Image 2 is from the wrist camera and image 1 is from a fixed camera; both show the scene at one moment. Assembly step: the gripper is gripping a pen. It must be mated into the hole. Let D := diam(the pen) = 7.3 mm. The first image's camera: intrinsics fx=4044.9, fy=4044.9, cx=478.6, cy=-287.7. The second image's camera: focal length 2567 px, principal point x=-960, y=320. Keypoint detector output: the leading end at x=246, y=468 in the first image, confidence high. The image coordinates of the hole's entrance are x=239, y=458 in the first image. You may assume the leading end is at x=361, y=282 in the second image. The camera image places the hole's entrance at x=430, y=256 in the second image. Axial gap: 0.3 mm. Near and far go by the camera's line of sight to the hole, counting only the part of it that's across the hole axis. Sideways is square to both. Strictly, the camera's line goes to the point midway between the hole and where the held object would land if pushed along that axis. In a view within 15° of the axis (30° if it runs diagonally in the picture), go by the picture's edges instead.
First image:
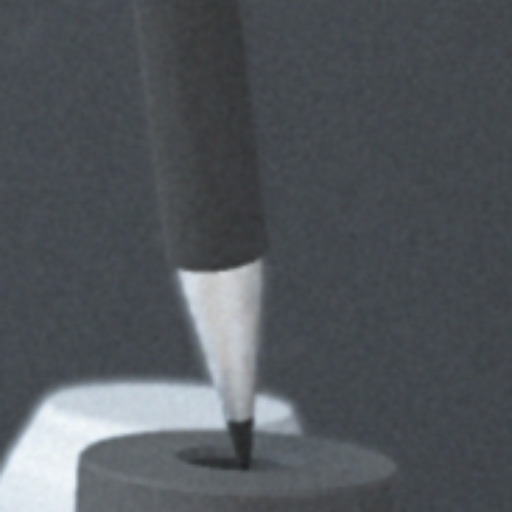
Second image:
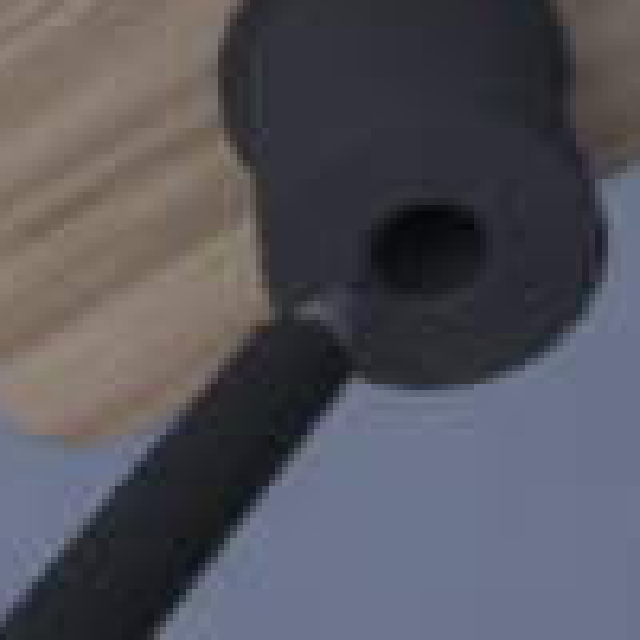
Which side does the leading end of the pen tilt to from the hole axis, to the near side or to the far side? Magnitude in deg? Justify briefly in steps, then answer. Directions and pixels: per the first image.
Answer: If it were straight, the pen would be seen about 79° from end-on
It's seen about 63° from end-on
Its rear end leans 79 - 63 = 16° to the near side, so its leading end points to the far side
Final answer: 16 degrees to the far side
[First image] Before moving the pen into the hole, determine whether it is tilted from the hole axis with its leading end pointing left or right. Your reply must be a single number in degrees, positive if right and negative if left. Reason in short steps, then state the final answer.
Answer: Leading end at x=246, y=468
20 mm back along its center line: x=212, y=207
If it were straight, that would be at x=262, y=185
The difference has a component of 47.9 px left
At about 14.35 px/mm, that's 47.9 / 14.35 = 3.3 mm
Its rear end leans asin(3.3 / 20) = 9° that way, so its leading end points right
Final answer: 9
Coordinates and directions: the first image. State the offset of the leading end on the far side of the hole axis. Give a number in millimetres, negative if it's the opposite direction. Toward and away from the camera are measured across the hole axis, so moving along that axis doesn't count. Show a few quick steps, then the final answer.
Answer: The first image: leading end at x=246, y=468, hole at x=239, y=458
The second image: leading end at x=361, y=282, hole at x=430, y=256
Let g be the gap along the axis, d the offset away from the first image's camera, and s the offset to the right in the first image
s ≈ 0.5 mm
In the first image it looks -0.7 mm out along the axis: 0.98 g + 0.19 d = -0.7
In the second image it looks -4.9 mm across the axis (right is positive): 0.99 d + 0.11 s = -4.9
Solving: g = 0.3 mm, d = -5.0 mm
Final answer: -5.0
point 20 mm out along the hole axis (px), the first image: x=256, y=179
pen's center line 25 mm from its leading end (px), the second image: x=261, y=405
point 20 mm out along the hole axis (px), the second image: x=457, y=377
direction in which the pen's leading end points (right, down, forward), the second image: [0.63, -0.35, 0.69]
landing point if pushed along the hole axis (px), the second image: x=361, y=280
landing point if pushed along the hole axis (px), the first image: x=245, y=471
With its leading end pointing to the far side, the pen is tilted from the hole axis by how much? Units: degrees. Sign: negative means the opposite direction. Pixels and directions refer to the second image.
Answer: 8
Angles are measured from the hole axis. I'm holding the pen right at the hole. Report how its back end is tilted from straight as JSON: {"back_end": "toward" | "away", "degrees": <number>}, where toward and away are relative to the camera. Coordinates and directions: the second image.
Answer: {"back_end": "toward", "degrees": 8}
